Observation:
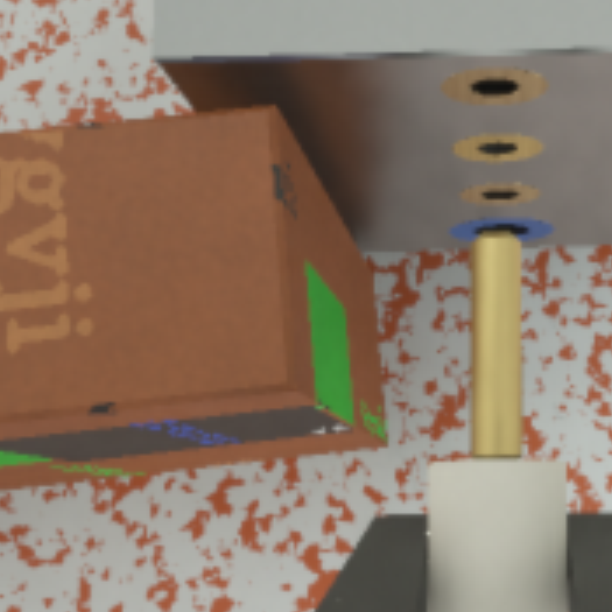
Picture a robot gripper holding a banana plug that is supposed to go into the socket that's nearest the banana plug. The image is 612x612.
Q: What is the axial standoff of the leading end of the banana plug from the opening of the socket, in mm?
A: 13.2
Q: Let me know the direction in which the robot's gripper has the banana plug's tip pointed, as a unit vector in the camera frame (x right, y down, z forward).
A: [-0.02, -0.98, 0.20]
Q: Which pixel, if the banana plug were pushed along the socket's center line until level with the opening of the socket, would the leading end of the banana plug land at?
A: (491, 79)
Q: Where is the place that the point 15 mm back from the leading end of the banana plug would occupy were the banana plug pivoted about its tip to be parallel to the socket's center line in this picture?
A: (501, 424)
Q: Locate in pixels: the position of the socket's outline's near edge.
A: (494, 78)
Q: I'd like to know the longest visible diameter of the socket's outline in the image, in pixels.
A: 50
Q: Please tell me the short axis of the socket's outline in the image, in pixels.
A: 18
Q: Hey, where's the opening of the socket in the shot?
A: (494, 86)
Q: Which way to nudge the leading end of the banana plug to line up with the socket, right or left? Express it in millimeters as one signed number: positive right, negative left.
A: 0.3
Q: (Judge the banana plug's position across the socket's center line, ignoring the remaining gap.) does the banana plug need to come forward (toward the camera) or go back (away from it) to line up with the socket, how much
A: back, 1.7 mm
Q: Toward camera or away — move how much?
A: 1.7 mm away from the camera.
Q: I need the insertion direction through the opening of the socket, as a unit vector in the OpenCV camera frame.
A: [-0.04, -0.98, 0.20]
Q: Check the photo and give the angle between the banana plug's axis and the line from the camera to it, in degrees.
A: 77
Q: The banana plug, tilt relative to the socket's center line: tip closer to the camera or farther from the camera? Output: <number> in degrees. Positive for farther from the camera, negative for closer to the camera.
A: 0
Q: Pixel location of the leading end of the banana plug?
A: (495, 235)
